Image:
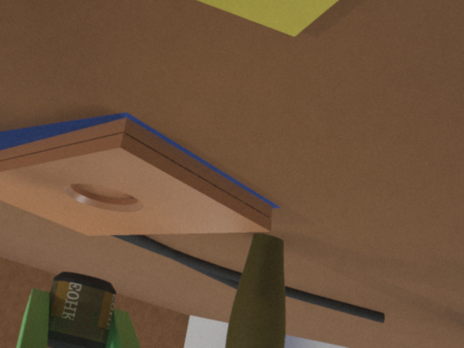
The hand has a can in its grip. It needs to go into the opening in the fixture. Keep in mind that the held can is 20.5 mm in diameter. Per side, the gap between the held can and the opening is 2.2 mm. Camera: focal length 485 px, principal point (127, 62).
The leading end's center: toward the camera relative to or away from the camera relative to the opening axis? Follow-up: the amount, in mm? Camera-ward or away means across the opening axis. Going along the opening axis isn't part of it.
Toward, 1.7 mm
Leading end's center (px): (86, 278)
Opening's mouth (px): (103, 198)
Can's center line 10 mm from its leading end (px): (78, 312)
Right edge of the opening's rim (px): (137, 206)
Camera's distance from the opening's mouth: 17.8 cm
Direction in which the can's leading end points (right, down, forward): [0.20, -0.84, 0.51]
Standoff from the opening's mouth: 26.5 mm
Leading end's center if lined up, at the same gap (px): (85, 278)
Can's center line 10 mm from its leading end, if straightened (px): (78, 312)
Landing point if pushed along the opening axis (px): (104, 197)
